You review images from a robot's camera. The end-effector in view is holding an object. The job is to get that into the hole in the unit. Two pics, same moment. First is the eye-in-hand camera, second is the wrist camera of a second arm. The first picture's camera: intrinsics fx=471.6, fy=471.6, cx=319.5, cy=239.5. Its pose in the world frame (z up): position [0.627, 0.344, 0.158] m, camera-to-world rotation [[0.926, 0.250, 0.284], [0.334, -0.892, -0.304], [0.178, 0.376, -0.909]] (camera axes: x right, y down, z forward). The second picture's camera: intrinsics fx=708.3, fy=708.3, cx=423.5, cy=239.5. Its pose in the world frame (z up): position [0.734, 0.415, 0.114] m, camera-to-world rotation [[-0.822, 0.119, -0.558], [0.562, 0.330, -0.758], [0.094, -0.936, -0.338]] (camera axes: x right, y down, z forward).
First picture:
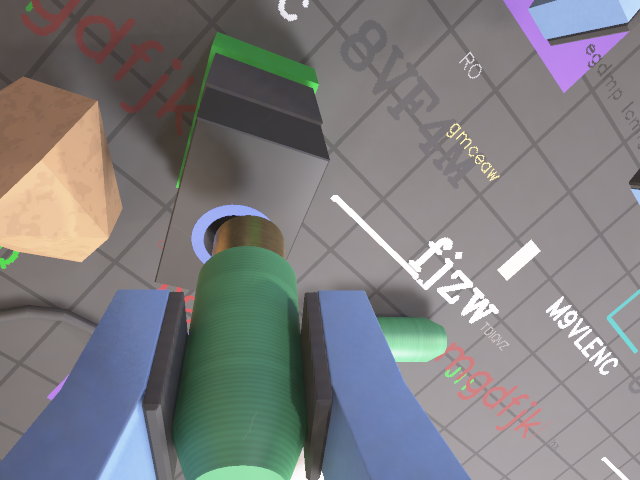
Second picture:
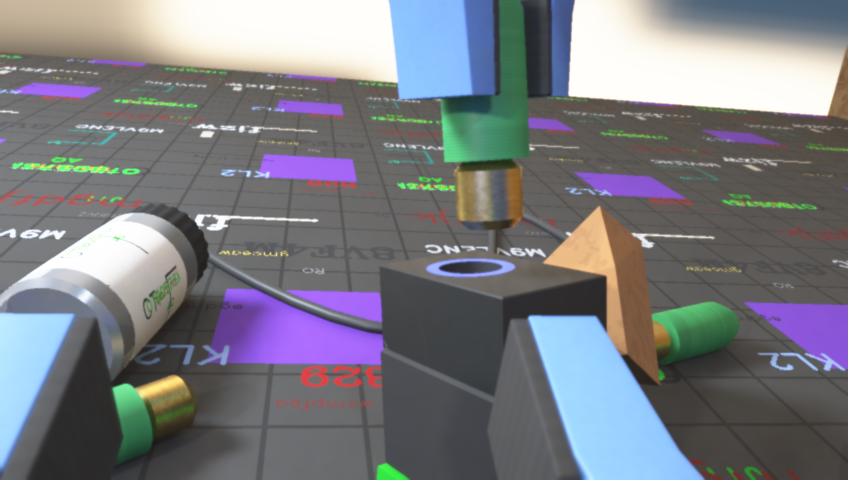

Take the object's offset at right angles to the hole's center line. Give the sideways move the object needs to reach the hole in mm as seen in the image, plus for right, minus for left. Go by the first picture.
-3.0 mm
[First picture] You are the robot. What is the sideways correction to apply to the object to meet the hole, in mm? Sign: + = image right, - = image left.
-3.0 mm
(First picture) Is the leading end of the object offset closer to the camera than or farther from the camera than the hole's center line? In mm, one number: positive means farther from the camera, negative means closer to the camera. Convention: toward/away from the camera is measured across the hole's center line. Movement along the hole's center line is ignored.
-8.0
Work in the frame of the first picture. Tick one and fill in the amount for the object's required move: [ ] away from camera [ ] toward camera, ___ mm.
Away from camera, 8.0 mm
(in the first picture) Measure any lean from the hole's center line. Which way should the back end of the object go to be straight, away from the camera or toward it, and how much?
Toward the camera, 2.3 degrees.
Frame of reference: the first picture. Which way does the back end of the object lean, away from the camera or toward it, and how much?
Away from the camera, 2.3 degrees.
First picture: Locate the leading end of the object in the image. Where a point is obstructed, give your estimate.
x=249, y=237
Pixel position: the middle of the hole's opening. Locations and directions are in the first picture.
x=235, y=241
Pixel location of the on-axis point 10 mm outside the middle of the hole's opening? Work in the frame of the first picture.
x=233, y=268
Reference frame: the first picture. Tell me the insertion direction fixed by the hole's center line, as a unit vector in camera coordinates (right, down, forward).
[-0.10, -0.57, 0.82]
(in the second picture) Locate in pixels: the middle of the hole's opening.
x=470, y=267
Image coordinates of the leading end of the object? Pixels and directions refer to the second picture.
x=490, y=227
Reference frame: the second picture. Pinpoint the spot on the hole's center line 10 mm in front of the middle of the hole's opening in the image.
x=469, y=222
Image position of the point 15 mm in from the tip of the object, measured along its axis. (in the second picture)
x=486, y=154
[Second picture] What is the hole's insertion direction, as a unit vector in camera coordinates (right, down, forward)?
[0.04, 0.99, 0.16]
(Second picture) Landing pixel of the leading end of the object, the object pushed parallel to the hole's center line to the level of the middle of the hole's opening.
x=491, y=273
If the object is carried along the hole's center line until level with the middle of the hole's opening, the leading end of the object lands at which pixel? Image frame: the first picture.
x=250, y=212
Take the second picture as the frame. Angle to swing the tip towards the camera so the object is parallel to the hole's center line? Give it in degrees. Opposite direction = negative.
-1.4
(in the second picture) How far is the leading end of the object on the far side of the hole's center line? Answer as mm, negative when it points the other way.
-7.3
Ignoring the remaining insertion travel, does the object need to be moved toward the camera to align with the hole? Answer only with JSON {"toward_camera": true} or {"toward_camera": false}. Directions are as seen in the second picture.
{"toward_camera": false}
